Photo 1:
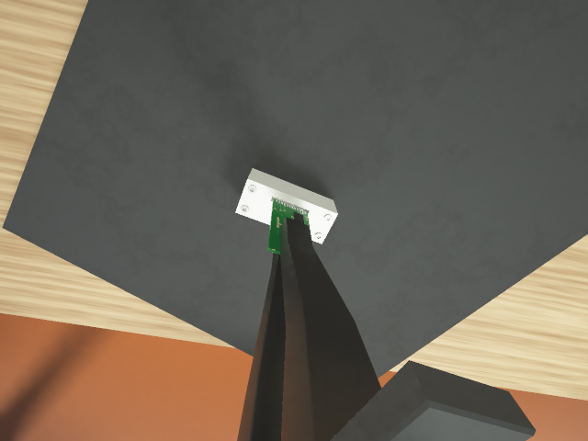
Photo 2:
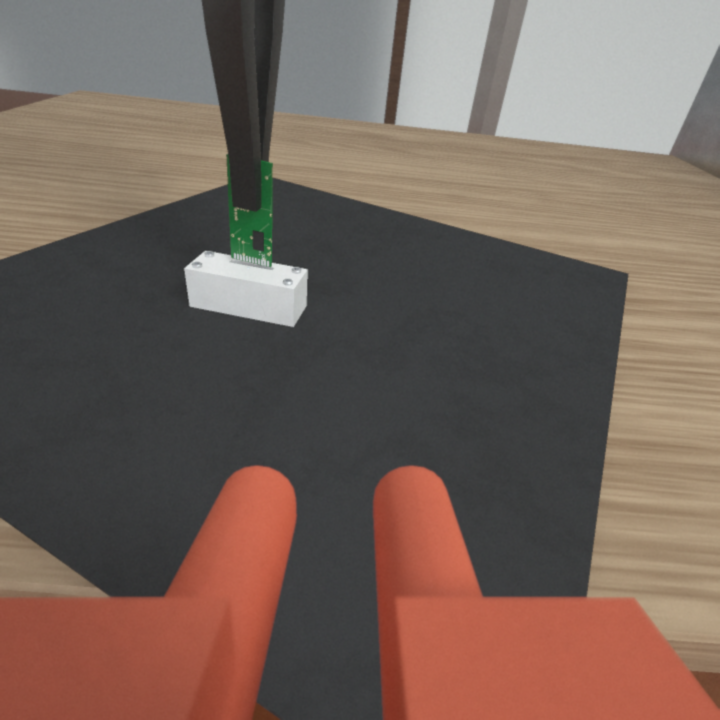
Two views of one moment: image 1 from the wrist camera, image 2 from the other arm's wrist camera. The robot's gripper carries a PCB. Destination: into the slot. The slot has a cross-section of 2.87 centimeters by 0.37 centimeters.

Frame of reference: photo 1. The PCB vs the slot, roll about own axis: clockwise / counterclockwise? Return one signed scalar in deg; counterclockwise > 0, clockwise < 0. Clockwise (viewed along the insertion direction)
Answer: -2

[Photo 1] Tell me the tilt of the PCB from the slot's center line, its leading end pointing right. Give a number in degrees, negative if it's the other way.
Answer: -1

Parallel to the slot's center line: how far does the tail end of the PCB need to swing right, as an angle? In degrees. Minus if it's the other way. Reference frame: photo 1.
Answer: -1

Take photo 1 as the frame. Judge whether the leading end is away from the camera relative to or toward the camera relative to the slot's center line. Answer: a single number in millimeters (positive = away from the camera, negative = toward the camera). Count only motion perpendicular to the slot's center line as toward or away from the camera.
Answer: -0.3
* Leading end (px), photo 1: [290, 206]
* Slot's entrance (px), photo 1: [290, 205]
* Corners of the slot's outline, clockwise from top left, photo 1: [272, 196], [309, 210], [307, 215], [270, 201]
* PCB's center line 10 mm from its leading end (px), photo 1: [290, 212]
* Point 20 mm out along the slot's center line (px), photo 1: [289, 218]
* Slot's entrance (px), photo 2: [251, 264]
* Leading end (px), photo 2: [251, 262]
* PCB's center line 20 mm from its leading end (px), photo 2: [250, 232]
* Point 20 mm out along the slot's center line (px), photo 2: [250, 234]
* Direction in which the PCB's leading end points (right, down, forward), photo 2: [-0.12, 0.78, 0.61]
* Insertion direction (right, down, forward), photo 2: [-0.09, 0.80, 0.60]
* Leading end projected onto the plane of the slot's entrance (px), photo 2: [251, 264]
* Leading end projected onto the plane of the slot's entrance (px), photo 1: [290, 205]
